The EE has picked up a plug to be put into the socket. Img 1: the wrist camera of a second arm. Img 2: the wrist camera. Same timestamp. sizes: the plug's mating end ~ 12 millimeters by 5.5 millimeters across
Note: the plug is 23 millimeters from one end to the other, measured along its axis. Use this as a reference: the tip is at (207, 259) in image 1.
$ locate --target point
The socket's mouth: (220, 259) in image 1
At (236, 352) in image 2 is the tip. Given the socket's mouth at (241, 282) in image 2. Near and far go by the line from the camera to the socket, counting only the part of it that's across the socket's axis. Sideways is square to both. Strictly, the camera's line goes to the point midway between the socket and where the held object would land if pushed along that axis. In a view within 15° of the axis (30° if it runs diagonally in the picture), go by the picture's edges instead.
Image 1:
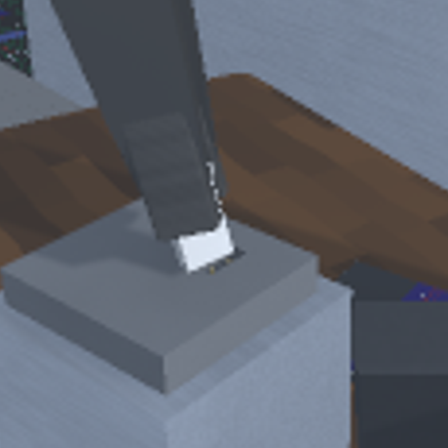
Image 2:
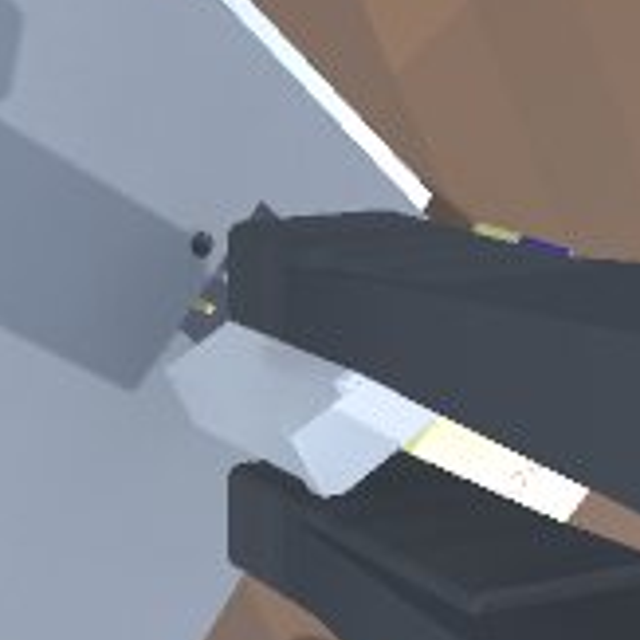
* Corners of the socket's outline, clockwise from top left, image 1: (192, 265), (228, 244), (247, 252), (211, 274)
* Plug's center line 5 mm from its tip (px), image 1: (201, 240)
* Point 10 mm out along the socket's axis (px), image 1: (218, 223)
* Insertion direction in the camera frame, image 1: [0.00, 0.89, 0.45]
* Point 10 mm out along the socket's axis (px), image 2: (321, 311)
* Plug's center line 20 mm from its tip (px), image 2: (357, 404)
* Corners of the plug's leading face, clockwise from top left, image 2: (162, 368), (278, 281), (307, 336), (194, 424)
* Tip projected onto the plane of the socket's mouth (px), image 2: (213, 343)
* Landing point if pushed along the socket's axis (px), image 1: (208, 269)

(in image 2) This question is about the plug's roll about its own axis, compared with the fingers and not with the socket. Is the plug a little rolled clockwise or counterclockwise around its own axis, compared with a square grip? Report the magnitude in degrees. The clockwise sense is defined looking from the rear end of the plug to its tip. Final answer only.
Counterclockwise, 30°

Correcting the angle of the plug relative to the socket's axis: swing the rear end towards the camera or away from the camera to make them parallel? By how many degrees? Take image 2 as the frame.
Away, 14°

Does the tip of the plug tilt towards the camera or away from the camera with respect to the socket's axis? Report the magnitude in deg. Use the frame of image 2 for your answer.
Away, 14°

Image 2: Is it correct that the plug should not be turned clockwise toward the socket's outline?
Yes

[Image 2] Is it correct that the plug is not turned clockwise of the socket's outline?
No

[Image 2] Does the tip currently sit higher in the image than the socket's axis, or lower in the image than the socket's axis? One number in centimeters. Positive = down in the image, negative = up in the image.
0.5

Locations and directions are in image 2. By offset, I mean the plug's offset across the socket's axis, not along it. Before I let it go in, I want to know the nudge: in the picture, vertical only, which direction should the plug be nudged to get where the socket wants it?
Up

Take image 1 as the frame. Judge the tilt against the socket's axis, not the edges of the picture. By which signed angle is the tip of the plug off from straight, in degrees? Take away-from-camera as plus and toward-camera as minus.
-7°

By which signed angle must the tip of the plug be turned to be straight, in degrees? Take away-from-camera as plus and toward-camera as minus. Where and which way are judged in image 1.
+7°
